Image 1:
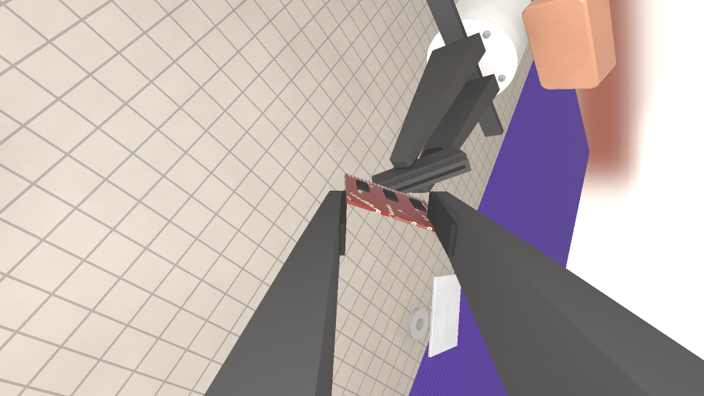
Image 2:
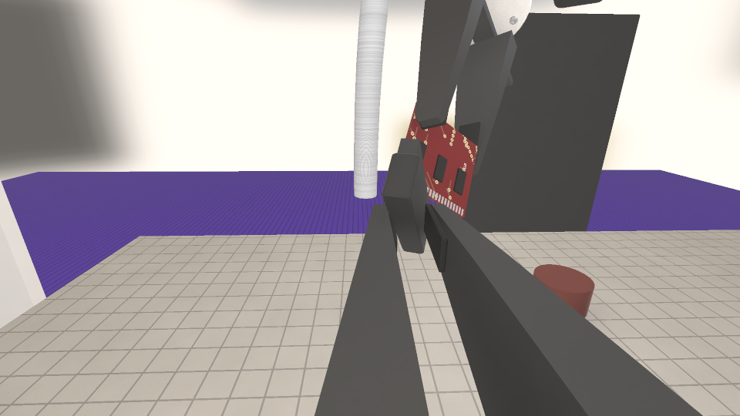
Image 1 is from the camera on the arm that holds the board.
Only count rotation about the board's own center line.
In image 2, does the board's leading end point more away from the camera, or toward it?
toward

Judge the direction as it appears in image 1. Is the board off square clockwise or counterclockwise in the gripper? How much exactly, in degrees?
19 degrees clockwise

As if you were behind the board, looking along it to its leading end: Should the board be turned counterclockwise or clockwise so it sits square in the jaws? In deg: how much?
19 degrees counterclockwise

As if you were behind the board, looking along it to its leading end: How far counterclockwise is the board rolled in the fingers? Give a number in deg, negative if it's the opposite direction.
-19

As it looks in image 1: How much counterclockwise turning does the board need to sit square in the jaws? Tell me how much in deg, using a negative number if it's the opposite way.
19
